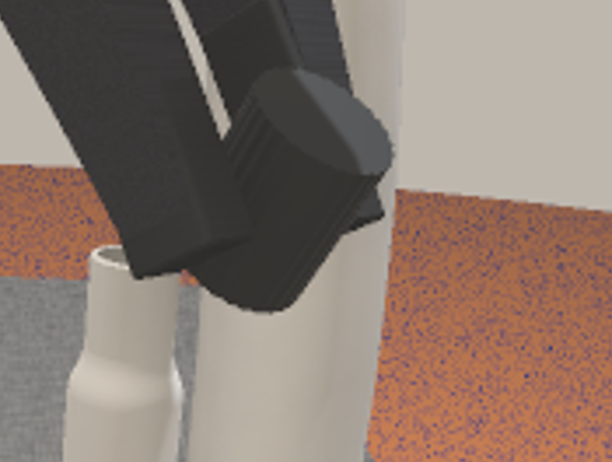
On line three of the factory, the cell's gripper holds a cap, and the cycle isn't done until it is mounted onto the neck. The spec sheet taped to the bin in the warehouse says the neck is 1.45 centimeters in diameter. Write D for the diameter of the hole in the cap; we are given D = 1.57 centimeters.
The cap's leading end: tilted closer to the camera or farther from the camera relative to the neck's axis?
farther
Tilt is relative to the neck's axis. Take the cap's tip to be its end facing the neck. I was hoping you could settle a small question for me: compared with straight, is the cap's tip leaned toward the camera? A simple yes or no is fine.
No
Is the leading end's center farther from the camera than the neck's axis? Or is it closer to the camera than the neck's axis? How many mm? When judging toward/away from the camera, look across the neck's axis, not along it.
closer, 24 mm
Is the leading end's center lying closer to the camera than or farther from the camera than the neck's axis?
closer
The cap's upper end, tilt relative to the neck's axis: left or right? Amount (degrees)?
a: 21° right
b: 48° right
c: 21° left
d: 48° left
a
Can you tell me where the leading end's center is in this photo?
[237, 258]
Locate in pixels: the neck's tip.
[135, 256]
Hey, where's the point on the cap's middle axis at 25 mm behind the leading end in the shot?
[321, 125]
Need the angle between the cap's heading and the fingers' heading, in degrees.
64°
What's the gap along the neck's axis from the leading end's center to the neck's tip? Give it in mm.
7 mm
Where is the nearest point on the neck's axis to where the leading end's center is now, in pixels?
[138, 212]
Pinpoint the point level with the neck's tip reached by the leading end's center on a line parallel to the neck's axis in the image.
[232, 308]
